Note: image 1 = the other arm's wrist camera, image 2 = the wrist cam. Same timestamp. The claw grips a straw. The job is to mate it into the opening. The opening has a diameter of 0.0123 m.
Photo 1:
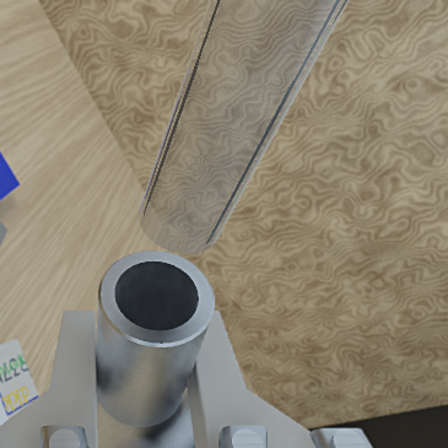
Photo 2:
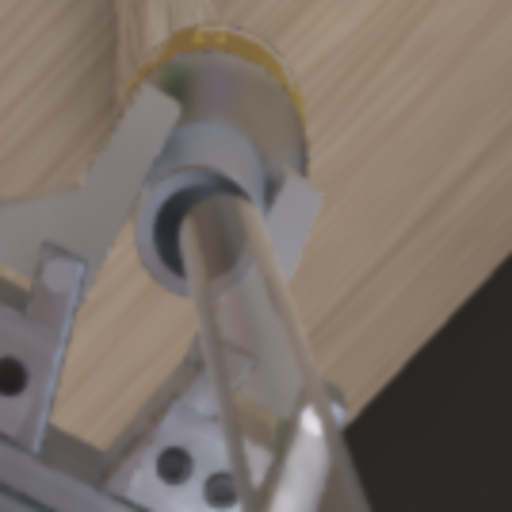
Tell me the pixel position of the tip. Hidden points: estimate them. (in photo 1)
(178, 221)
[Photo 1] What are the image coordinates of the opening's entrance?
(156, 294)
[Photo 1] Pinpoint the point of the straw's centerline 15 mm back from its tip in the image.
(218, 131)
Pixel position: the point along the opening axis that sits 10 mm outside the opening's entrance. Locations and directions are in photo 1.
(164, 251)
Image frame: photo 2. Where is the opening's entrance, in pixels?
(199, 234)
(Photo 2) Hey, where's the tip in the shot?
(223, 239)
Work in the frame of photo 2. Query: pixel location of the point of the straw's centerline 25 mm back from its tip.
(244, 311)
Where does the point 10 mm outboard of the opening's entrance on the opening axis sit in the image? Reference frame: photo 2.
(196, 252)
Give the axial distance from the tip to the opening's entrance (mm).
12.0
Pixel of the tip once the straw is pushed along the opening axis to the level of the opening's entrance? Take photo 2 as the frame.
(225, 217)
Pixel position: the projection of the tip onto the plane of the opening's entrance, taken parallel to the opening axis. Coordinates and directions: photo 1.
(167, 275)
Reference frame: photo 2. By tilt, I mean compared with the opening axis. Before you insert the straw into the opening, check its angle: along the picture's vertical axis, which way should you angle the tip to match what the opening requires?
Down
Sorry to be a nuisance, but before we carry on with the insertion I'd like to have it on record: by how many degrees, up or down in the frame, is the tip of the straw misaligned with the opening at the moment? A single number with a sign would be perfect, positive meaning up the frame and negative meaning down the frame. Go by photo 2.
+5°
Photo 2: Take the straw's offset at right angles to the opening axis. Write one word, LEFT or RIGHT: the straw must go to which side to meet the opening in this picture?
LEFT
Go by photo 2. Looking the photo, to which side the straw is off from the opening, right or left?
Right
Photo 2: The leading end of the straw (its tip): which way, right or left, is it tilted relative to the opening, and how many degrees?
Left, 7°
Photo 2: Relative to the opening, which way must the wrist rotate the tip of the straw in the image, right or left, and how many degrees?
Right, 7 degrees
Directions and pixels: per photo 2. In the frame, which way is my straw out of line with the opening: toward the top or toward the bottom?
top
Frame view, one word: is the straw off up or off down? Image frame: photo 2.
up
